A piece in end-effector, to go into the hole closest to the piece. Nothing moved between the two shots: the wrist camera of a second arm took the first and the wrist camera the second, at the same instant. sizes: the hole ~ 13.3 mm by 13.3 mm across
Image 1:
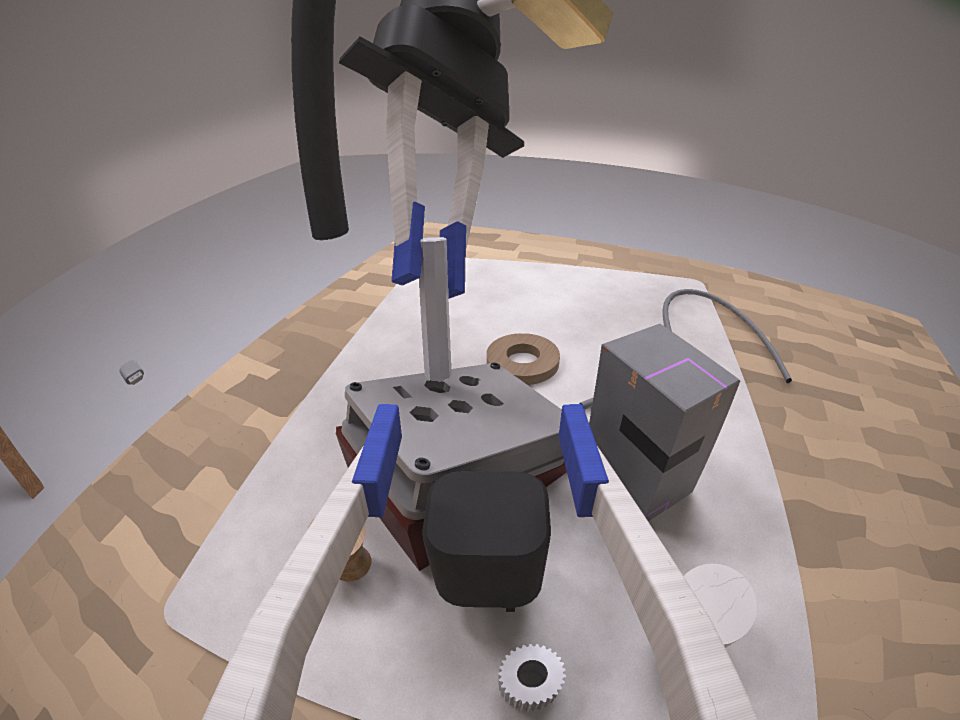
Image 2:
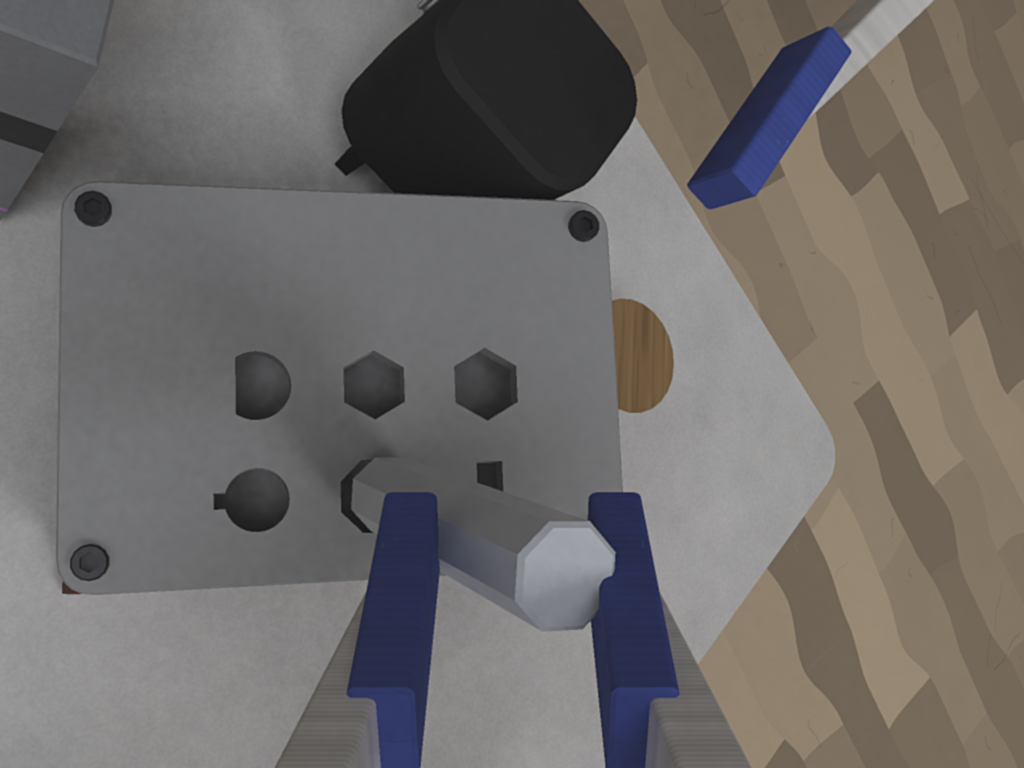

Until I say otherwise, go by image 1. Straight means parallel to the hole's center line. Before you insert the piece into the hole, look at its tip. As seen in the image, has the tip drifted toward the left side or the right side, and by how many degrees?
The right side, 13.8 degrees
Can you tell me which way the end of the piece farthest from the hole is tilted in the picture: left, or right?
Left
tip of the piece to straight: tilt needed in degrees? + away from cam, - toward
+2.8°
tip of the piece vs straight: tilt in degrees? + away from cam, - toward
-2.8°
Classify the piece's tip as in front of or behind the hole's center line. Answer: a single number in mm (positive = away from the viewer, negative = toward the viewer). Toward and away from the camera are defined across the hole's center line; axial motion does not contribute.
-0.6
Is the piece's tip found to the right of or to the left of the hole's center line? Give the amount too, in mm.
0.6 mm left
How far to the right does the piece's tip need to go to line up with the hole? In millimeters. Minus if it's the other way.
0.6
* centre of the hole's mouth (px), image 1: (437, 386)
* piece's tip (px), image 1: (438, 376)
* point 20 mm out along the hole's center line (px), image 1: (444, 351)
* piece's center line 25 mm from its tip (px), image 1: (435, 330)
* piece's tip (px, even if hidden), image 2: (386, 493)
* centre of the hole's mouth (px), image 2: (377, 495)
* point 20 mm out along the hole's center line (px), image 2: (394, 490)
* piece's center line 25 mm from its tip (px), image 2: (435, 516)
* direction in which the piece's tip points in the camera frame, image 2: [-0.41, -0.05, 0.91]
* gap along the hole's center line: 5.9 mm
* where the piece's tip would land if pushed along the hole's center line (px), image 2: (381, 495)
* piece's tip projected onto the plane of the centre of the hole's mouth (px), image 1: (436, 386)
